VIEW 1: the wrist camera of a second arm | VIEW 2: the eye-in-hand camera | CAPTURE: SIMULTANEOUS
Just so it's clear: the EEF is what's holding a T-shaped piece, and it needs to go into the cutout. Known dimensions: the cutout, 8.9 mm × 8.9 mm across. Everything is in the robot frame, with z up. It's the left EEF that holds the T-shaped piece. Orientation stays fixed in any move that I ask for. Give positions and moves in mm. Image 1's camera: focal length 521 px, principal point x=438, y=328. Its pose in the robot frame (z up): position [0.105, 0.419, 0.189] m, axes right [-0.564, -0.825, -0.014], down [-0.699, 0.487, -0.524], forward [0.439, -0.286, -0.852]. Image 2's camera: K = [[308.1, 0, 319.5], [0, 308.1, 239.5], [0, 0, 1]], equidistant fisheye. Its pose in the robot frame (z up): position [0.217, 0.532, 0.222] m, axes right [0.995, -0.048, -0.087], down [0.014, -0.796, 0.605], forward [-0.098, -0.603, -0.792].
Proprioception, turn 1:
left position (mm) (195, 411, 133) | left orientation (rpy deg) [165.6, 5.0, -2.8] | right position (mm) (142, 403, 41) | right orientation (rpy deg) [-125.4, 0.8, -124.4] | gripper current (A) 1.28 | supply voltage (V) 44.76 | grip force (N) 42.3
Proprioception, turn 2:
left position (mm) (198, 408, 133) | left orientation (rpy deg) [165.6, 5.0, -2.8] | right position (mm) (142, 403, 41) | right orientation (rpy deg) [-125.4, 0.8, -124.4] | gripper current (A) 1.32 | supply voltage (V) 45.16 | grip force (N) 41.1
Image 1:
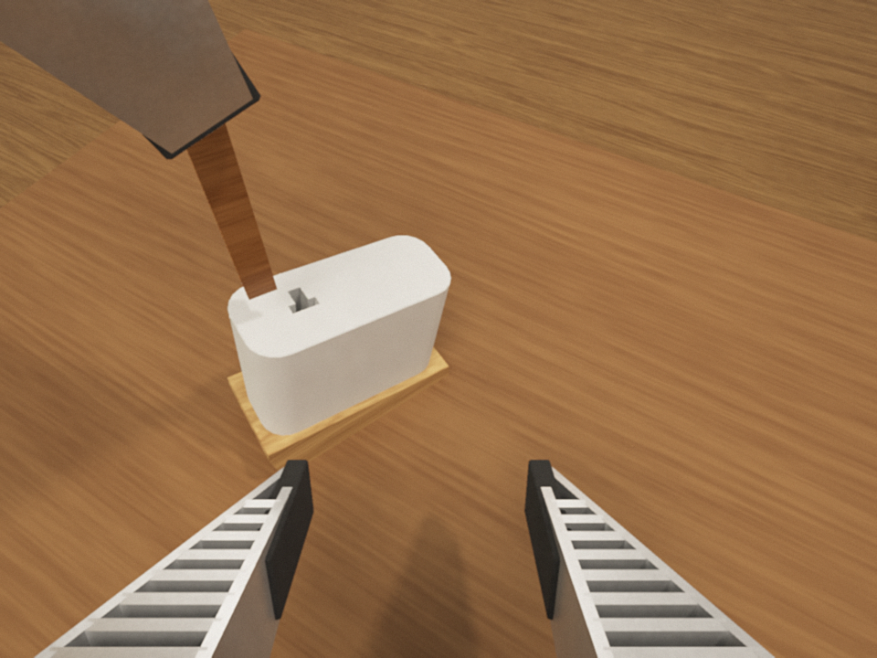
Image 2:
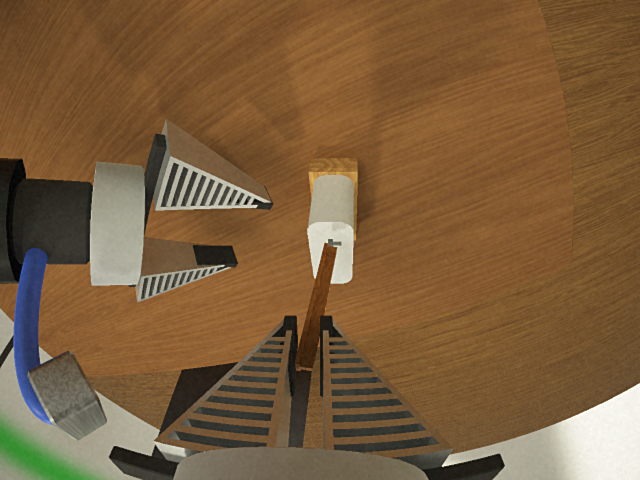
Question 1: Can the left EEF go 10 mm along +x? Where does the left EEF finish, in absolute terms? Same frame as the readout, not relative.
(208, 408, 133)
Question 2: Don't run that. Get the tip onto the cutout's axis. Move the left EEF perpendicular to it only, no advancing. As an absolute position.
(200, 396, 130)
